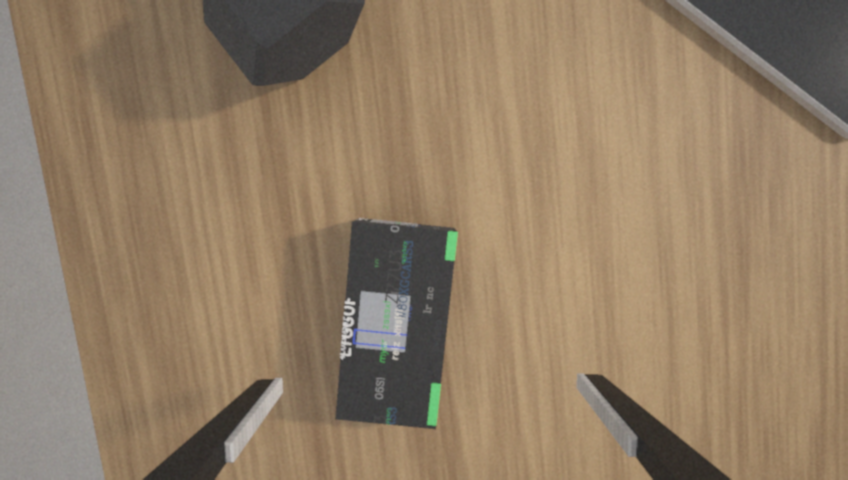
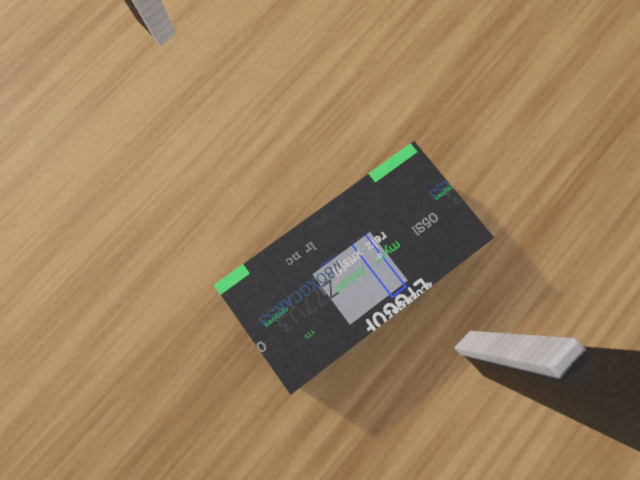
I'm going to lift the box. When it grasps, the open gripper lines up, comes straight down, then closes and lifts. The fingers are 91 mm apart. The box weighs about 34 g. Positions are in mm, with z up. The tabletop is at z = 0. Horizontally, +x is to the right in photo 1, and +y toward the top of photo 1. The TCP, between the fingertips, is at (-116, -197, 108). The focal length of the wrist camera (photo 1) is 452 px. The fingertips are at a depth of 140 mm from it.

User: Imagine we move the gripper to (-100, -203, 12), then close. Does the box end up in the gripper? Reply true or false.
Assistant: false

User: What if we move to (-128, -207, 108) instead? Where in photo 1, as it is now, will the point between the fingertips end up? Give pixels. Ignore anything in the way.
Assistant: (389, 412)

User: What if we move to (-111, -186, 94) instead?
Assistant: (444, 334)

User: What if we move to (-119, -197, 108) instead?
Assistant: (418, 382)

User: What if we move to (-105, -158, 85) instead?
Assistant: (461, 247)
